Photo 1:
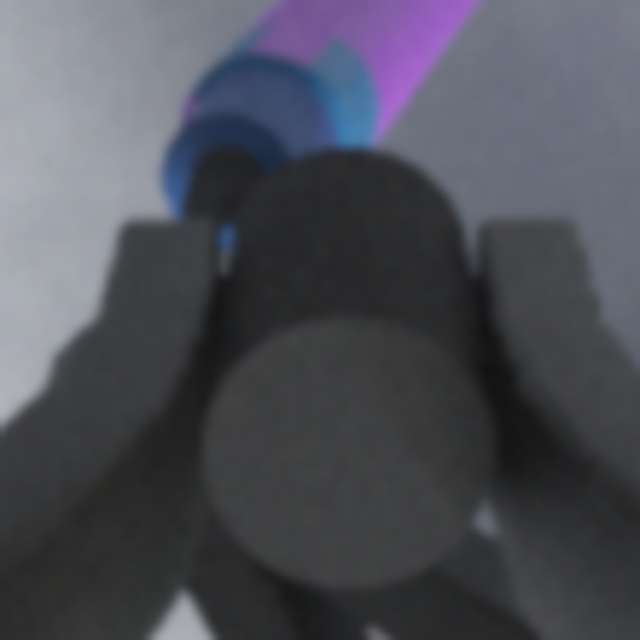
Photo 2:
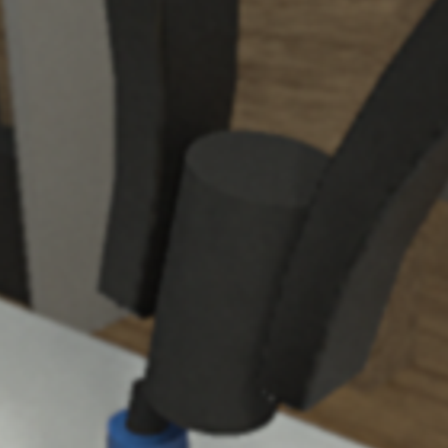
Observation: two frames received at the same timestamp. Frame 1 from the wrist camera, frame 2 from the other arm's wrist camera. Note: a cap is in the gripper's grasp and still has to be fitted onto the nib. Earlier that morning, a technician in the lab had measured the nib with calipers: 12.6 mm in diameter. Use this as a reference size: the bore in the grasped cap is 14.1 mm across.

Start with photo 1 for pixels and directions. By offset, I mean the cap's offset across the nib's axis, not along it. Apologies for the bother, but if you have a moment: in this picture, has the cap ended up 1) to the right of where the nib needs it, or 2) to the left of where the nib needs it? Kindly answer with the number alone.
1

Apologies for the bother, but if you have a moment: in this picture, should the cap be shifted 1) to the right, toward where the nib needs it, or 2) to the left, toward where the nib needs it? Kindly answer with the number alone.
2

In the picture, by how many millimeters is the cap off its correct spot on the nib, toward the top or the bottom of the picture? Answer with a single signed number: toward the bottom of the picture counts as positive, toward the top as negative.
+1.4 mm

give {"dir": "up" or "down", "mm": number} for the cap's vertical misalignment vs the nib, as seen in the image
{"dir": "down", "mm": 1.4}

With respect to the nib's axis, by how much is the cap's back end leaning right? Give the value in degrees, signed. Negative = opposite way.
14
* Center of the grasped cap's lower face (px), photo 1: [349, 258]
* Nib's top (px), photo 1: [204, 211]
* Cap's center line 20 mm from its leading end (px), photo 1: [349, 370]
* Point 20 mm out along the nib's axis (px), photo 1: [116, 313]
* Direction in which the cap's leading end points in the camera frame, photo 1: [0.00, -0.23, 0.97]
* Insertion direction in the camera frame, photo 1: [0.24, -0.24, 0.94]
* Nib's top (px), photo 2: [145, 383]
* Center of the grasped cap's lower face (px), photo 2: [209, 393]
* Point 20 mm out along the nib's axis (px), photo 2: [139, 249]
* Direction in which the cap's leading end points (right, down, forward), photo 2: [-0.06, 0.78, 0.62]
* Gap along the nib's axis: 3.3 mm
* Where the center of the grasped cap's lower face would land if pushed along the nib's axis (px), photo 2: [210, 414]
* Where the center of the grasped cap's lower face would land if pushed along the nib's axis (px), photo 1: [359, 242]

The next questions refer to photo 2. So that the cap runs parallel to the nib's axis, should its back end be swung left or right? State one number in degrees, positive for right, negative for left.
-11

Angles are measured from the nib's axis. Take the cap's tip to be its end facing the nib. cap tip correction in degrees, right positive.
11
